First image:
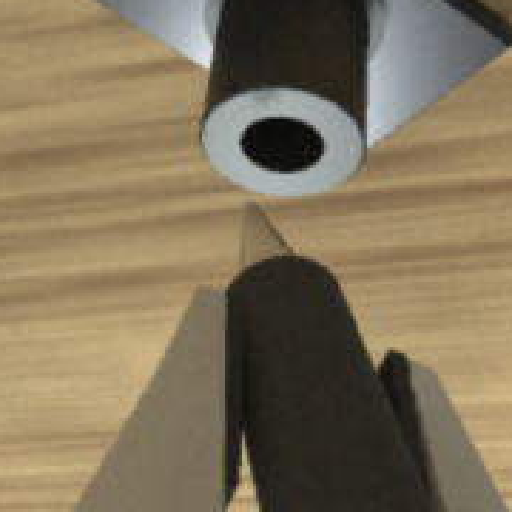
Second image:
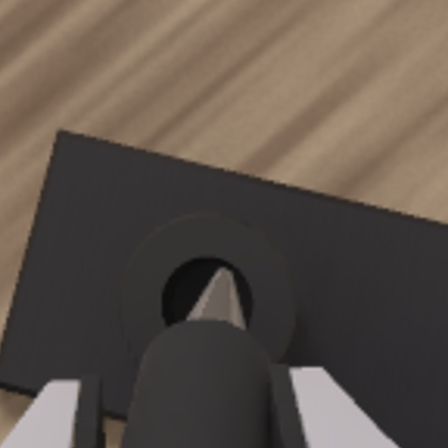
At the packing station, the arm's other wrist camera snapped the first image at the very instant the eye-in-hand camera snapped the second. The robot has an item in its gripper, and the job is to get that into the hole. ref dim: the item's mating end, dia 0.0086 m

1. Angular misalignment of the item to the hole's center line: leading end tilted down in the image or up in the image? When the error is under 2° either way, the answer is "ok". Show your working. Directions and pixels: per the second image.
Leading end at (224, 276)
20 mm back along its center line: (207, 379)
If it were straight, that would be at (216, 269)
The difference has a component of 109.2 px down in the image
At about 11.87 px/mm, that's 109.2 / 11.87 = 9.2 mm
Its rear end leans asin(9.2 / 20) = 27° that way, so its leading end points up in the image
Answer: up

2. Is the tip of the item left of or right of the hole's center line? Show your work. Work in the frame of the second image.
Leading end at (224, 276), hole at (206, 303)
Gap along the axis ≈ 8.0 mm
Pushed straight in, it lands at (226, 278)
Its miss has a component of 19.8 px right
Scale that way ≈ 9.36 px/mm
Offset = 19.8 / 9.36 = 2.1 mm
Answer: right

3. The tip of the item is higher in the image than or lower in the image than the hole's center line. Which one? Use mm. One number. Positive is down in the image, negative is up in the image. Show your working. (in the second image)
Leading end at (224, 276), hole at (206, 303)
Gap along the axis ≈ 8.0 mm
Pushed straight in, it lands at (226, 278)
Its miss has a component of 25.6 px up in the image
Scale that way ≈ 9.71 px/mm
Offset = 25.6 / 9.71 = 2.6 mm
Answer: -2.6

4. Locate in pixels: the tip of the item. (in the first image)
(249, 207)

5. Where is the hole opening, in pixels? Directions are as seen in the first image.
(282, 145)

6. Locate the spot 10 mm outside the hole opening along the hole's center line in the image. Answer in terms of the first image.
(275, 215)

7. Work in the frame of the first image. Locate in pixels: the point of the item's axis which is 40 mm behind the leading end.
(326, 454)

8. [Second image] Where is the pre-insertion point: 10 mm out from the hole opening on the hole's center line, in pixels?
(202, 302)

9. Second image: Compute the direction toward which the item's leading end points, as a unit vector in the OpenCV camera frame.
[0.11, -0.20, 0.97]

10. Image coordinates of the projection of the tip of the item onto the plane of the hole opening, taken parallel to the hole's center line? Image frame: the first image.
(255, 152)
